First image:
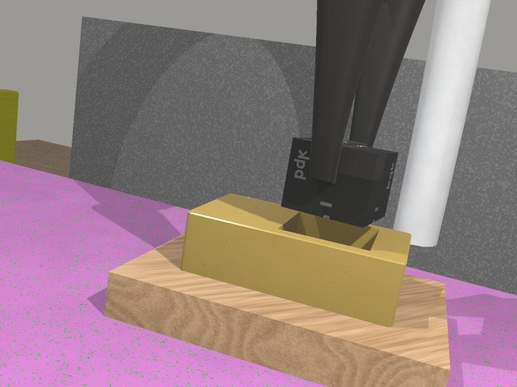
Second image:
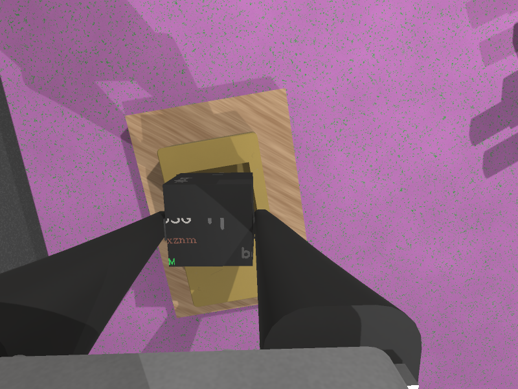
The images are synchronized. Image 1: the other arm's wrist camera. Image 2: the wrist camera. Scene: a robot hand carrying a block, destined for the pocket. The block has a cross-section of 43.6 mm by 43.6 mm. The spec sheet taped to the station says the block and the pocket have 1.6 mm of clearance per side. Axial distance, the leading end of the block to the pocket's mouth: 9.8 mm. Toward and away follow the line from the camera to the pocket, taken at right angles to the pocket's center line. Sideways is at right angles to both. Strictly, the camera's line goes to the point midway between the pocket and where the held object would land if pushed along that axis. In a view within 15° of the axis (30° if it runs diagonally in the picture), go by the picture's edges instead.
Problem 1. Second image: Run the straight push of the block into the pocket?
Not yet. Roll the block 9° anticlockwise, as seen from its tail end. Then guide it straight in.
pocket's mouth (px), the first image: (331, 229)
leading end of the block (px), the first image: (334, 211)
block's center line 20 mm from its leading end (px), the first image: (341, 174)
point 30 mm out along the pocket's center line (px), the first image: (341, 174)
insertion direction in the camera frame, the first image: [-0.15, 0.97, 0.21]
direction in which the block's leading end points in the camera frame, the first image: [-0.16, 0.97, 0.18]
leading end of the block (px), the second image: (218, 207)
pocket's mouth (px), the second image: (219, 203)
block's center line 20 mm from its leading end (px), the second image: (213, 217)
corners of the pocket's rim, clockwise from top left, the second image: (176, 174), (248, 162), (261, 231), (191, 243)
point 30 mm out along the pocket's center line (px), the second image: (214, 217)
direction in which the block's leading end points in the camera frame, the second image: [0.00, -0.23, 0.97]
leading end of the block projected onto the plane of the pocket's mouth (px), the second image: (219, 203)
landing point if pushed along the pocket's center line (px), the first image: (331, 229)
